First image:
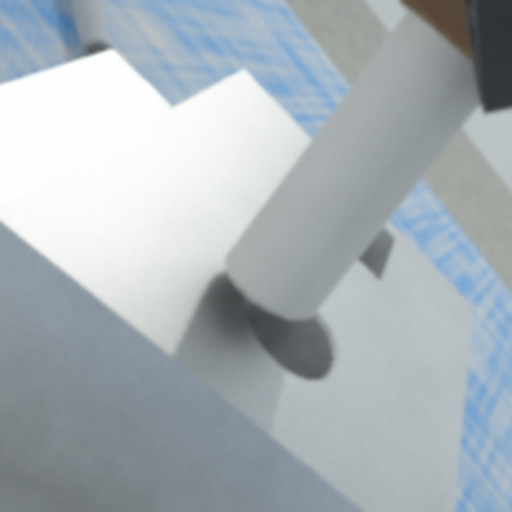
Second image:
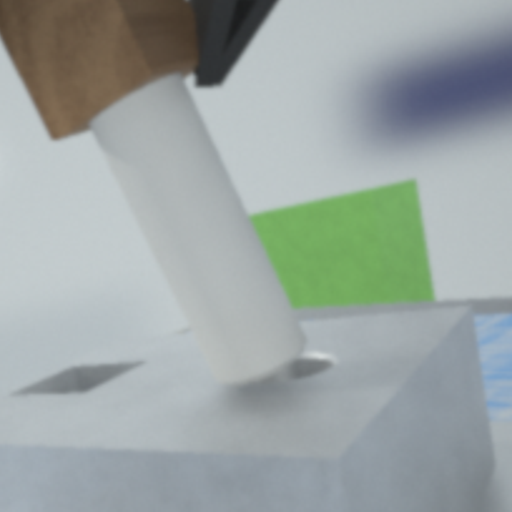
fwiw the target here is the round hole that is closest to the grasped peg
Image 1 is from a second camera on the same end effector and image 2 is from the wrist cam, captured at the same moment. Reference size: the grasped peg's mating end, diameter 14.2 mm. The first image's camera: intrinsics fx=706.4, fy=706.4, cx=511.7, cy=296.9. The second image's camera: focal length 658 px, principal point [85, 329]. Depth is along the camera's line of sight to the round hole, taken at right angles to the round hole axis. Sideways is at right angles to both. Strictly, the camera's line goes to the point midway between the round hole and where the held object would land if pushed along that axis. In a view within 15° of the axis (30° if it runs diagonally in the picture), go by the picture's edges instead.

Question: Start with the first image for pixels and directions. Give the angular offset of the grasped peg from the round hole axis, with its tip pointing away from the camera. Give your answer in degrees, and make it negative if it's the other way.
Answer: -9
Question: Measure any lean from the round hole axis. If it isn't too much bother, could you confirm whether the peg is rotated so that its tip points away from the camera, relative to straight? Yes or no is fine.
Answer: No
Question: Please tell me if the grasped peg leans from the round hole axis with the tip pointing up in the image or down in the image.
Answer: down
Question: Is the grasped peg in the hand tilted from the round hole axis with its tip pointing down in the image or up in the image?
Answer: down
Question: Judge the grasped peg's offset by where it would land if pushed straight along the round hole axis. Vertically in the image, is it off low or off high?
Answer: High
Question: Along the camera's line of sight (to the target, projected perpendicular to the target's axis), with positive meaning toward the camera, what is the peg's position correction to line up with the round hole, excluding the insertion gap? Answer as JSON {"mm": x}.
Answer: {"mm": -2}
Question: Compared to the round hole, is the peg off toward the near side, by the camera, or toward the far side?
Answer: Toward the near side, 2 mm.
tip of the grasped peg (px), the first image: [267, 290]
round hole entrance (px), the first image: [295, 331]
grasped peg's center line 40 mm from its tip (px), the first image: [445, 58]
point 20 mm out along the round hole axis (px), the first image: [394, 251]
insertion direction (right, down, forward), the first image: [-0.77, 0.56, 0.30]
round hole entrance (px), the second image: [280, 367]
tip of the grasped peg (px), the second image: [263, 364]
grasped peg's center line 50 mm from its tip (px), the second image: [107, 44]
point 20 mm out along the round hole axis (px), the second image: [256, 241]
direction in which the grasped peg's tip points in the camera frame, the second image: [0.46, 0.88, 0.13]
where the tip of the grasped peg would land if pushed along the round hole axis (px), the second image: [266, 381]
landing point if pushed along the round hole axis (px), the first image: [255, 300]
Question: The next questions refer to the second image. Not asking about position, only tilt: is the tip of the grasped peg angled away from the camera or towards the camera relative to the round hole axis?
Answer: away
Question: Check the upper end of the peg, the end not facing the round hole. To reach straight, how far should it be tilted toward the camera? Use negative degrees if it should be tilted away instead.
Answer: -4°
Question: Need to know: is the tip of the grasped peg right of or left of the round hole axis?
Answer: left
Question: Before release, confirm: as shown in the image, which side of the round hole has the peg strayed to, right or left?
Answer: Left
